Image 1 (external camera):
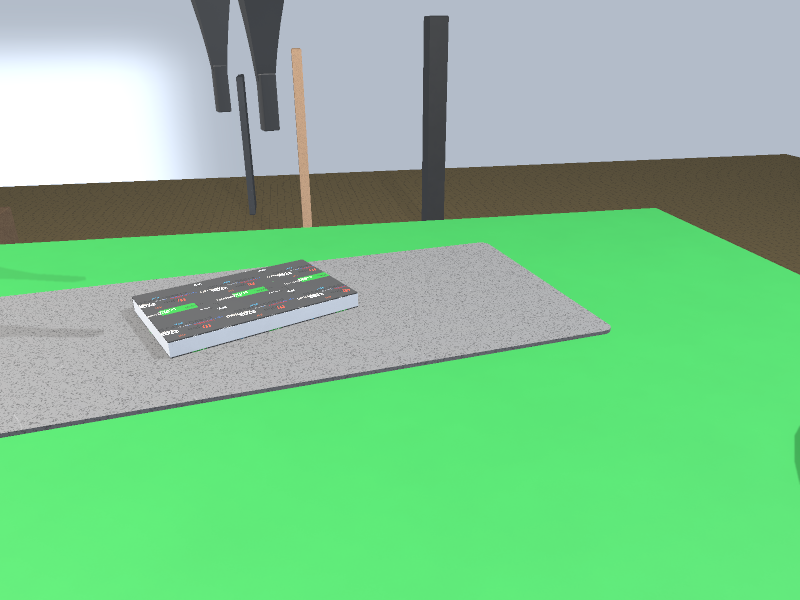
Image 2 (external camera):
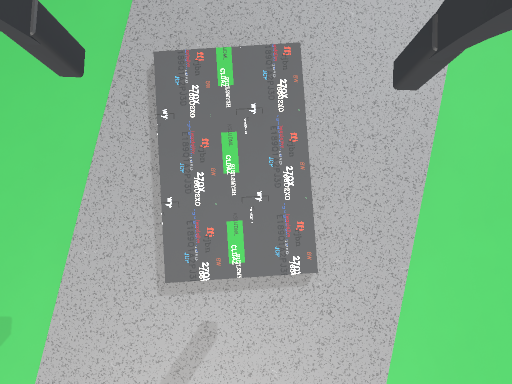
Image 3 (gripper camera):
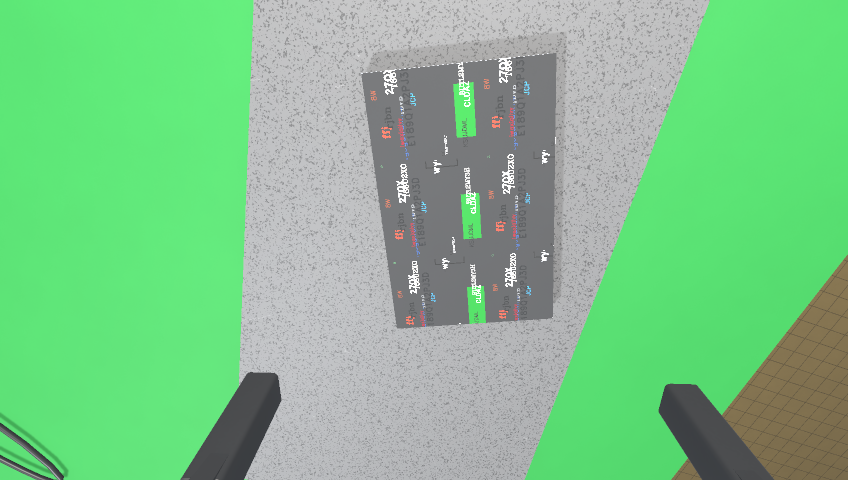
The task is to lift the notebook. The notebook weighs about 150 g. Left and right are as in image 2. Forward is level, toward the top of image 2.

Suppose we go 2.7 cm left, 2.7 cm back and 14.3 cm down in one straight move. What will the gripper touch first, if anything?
The notebook
